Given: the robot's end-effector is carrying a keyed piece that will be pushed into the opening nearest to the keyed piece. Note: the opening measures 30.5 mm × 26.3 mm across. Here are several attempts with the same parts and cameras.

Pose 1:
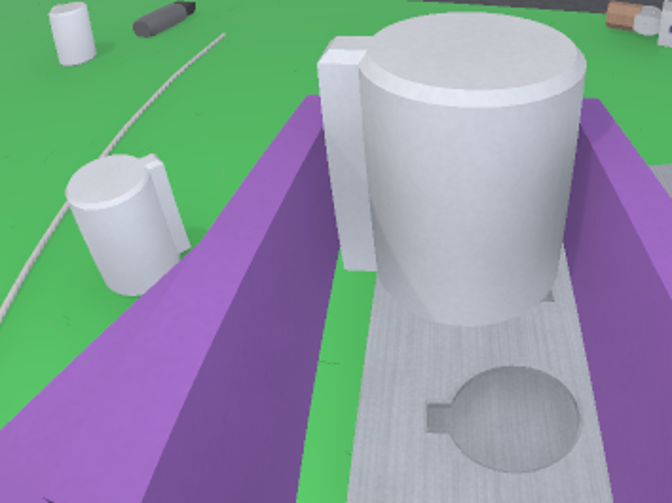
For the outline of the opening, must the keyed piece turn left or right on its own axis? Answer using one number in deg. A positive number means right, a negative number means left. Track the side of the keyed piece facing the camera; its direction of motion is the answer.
0.0

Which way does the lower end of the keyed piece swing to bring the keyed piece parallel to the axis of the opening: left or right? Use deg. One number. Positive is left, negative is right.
-0.6

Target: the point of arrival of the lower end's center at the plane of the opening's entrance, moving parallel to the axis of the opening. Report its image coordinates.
(466, 414)

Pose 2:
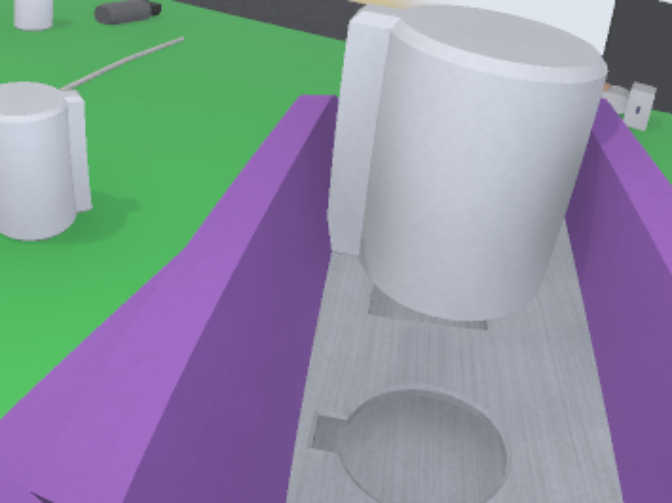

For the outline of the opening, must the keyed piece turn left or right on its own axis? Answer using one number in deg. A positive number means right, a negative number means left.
0.0

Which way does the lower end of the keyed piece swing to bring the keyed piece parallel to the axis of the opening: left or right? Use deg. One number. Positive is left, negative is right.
-0.8

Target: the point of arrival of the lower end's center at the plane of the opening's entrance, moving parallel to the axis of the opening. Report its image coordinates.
(420, 401)

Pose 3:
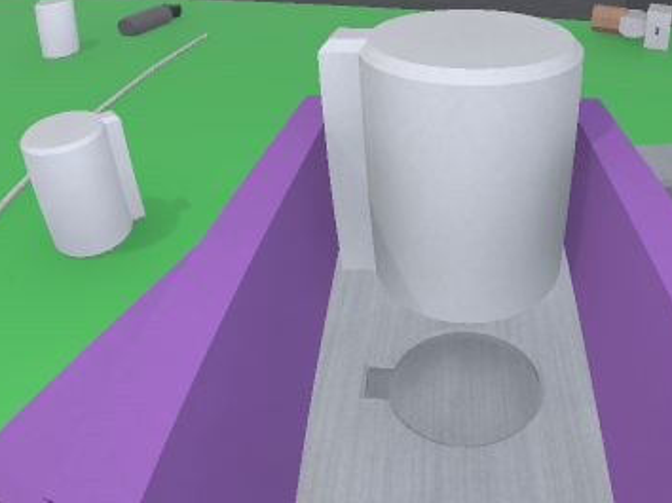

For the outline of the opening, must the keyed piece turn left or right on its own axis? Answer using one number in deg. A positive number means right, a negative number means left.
0.0

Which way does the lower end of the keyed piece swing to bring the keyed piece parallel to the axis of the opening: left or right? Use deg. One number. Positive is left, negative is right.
0.3

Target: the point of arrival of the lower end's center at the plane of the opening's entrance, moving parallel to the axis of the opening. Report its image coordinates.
(465, 382)

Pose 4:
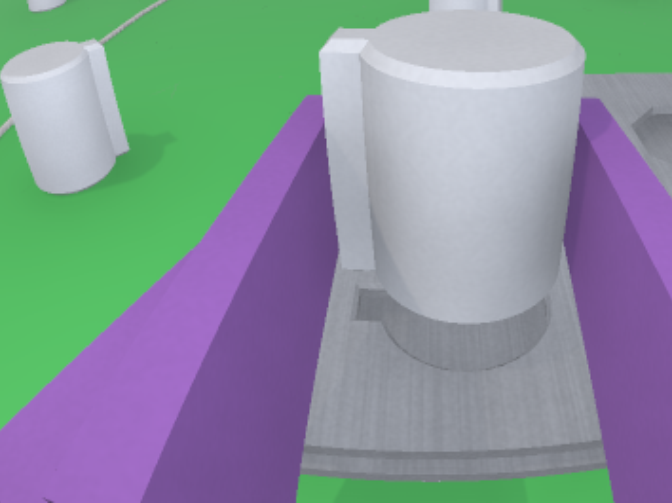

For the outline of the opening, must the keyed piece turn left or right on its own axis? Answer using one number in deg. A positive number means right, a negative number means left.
1.2

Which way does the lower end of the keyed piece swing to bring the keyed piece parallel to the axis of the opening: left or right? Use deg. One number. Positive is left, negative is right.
-0.1

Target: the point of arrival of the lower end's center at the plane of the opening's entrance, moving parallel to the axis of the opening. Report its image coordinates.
(465, 316)

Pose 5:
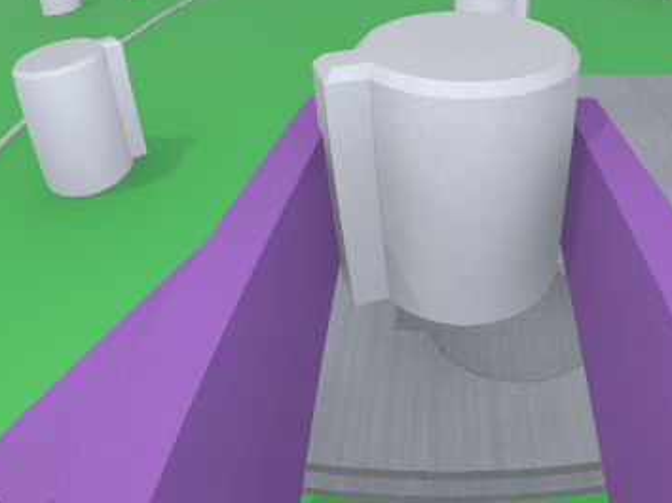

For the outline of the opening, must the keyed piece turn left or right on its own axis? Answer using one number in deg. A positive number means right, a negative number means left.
-24.5

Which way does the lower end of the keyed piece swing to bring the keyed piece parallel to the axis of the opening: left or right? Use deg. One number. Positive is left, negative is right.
0.0

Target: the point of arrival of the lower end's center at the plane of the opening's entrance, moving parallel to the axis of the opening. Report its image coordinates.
(464, 298)

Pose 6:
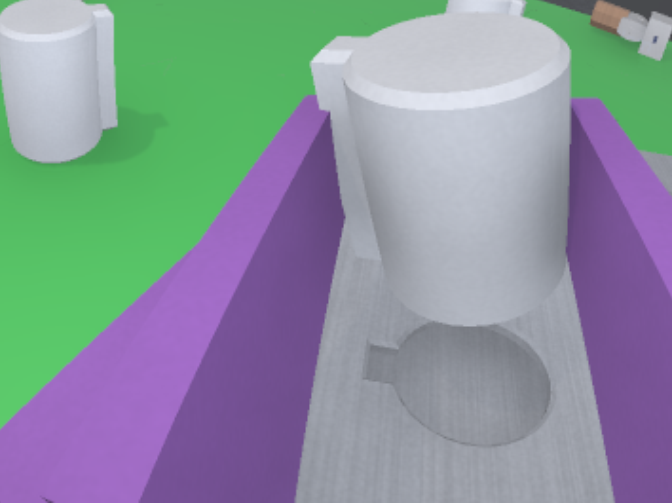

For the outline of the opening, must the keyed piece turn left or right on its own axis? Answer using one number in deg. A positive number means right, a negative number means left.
14.6

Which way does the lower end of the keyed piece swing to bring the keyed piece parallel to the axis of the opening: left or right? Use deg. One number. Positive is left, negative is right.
17.2

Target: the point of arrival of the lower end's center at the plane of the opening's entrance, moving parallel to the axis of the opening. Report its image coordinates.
(445, 344)

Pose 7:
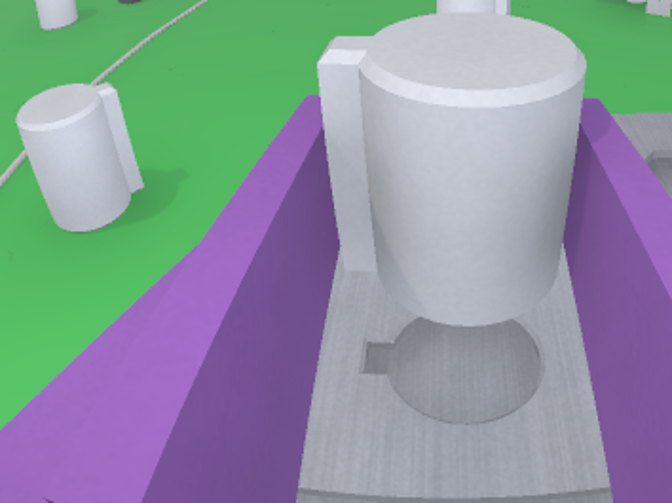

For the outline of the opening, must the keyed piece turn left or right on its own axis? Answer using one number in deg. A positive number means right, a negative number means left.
0.0

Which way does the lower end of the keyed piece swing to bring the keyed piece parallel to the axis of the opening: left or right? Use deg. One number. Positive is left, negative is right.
0.0

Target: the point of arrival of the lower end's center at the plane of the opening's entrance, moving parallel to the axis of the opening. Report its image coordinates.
(465, 357)

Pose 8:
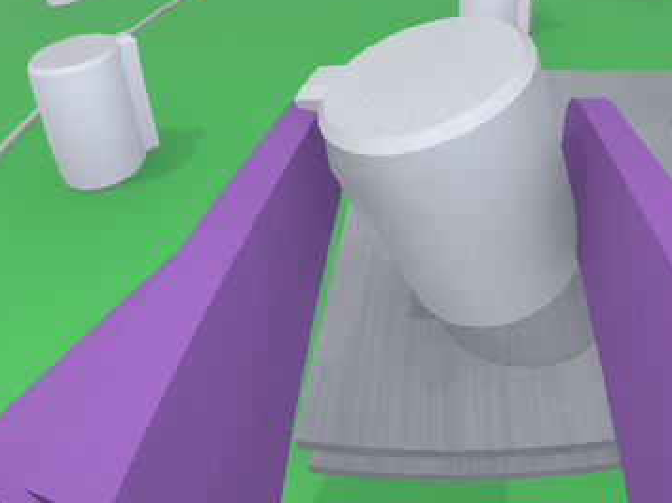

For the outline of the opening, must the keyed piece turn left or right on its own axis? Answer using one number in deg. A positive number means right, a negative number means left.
20.3

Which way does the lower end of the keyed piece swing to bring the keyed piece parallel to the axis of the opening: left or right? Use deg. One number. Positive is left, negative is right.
16.2

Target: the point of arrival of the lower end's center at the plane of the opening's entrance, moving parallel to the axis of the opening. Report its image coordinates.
(493, 297)
